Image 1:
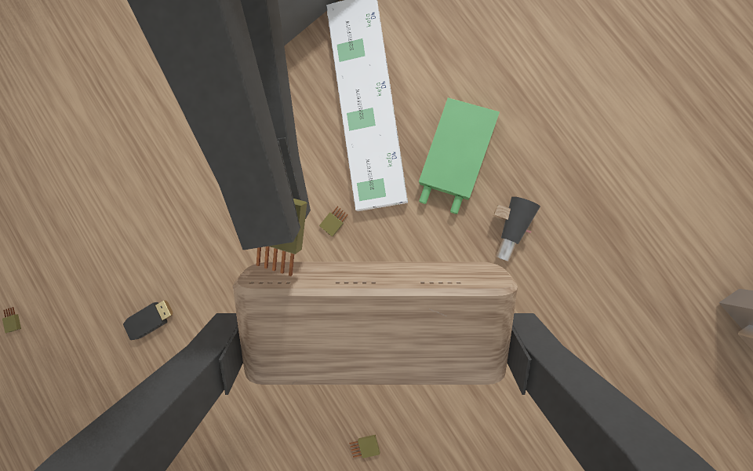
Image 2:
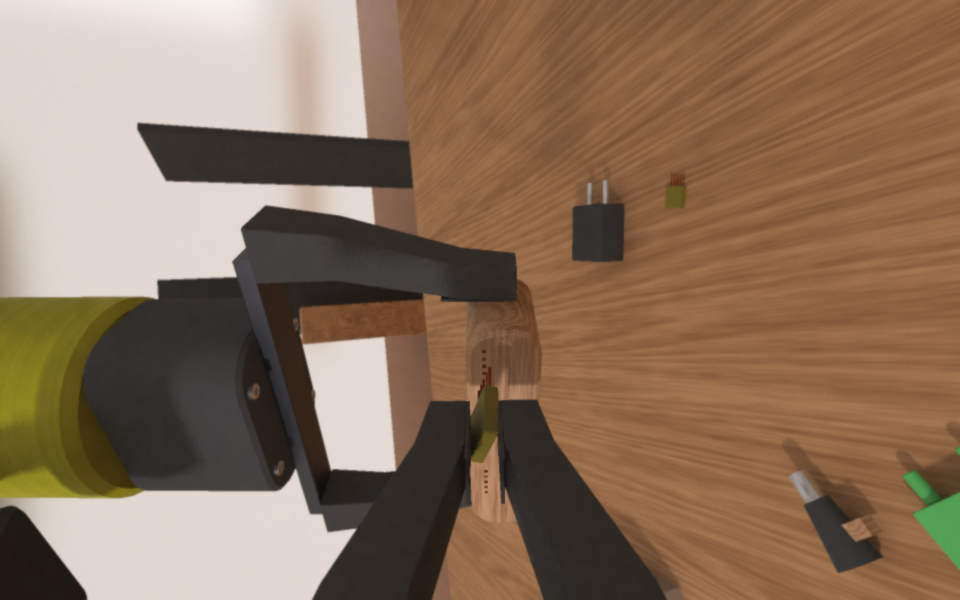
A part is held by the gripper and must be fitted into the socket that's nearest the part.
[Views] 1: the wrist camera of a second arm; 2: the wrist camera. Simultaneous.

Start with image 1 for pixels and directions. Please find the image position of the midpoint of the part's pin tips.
(274, 270)

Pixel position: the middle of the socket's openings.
(270, 282)

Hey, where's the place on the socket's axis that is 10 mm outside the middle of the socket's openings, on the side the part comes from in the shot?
(266, 249)

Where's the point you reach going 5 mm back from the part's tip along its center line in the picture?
(275, 254)

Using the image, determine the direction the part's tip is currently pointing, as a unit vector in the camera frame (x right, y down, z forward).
[-0.17, 0.92, 0.36]

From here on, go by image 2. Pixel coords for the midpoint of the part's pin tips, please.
(484, 379)

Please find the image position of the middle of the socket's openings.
(484, 366)

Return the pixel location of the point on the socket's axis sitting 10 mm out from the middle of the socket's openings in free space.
(484, 390)

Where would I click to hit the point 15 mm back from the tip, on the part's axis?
(483, 425)

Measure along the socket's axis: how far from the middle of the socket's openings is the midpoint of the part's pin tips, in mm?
3.8 mm

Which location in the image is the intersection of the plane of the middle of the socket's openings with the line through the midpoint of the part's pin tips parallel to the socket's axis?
(484, 370)

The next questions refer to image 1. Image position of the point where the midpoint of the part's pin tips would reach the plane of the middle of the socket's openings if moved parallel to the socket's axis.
(275, 282)

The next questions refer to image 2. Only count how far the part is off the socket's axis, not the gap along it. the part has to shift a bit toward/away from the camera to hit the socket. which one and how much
toward, 1.5 mm

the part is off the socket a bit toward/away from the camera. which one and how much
away, 1.5 mm

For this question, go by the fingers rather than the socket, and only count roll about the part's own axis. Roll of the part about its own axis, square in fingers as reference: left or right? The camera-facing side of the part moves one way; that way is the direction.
right

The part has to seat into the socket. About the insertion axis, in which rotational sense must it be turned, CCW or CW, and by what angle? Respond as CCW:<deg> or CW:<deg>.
CCW:17.0

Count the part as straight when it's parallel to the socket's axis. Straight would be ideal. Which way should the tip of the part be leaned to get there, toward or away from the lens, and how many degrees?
Away from the lens, 9.6°

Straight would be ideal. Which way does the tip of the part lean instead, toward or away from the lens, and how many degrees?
Toward the lens, 9.6°

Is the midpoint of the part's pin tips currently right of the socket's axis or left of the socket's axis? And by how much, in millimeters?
0.1 mm left

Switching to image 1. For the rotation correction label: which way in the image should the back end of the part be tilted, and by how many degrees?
Left, 8.8°

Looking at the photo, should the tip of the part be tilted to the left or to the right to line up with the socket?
To the right.
